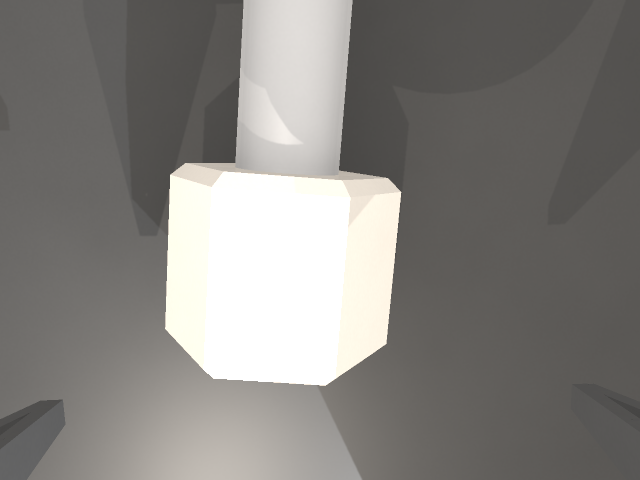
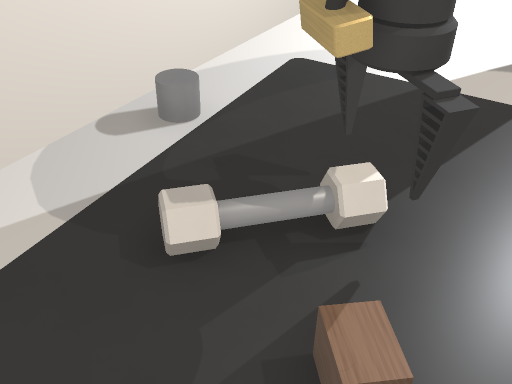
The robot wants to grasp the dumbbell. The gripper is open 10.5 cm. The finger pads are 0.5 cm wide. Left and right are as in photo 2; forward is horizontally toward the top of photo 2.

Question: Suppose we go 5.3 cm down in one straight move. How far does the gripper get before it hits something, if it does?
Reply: About 4.7 cm
